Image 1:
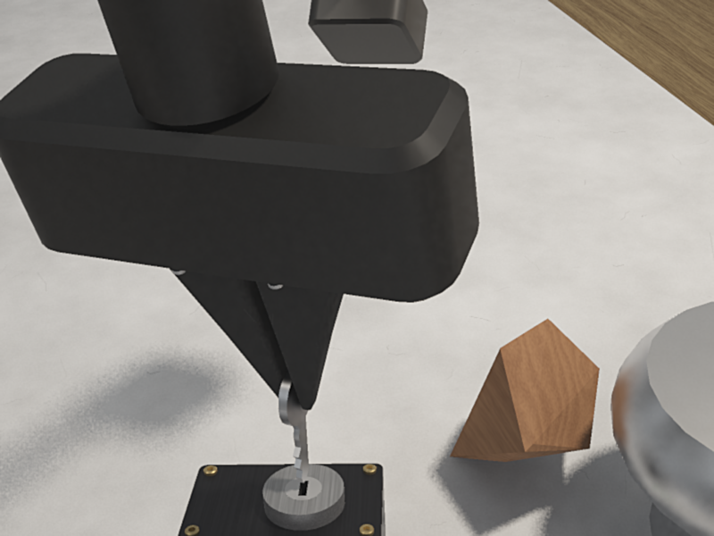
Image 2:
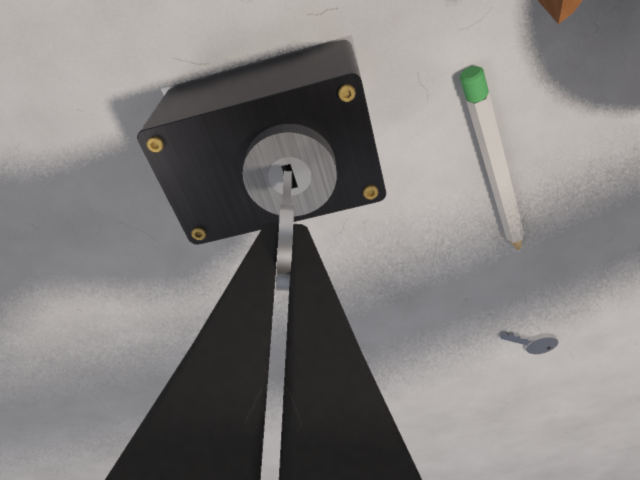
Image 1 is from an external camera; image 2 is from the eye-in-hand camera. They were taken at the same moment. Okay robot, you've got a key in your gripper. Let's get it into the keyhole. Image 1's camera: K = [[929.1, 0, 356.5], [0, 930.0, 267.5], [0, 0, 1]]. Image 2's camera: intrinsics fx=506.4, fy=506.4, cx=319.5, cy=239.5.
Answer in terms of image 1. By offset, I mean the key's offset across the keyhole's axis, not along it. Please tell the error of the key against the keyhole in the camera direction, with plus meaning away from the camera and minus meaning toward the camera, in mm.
+1.0 mm

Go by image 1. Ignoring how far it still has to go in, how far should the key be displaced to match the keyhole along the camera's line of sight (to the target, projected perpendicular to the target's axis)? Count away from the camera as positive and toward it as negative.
-1.0 mm

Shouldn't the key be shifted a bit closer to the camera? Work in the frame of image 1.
Yes

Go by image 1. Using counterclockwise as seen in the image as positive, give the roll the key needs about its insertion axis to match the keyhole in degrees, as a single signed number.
20.2

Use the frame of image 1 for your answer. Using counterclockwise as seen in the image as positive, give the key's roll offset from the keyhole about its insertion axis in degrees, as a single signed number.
-20.2

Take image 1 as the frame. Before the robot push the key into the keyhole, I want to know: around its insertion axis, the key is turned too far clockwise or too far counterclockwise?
Too far clockwise
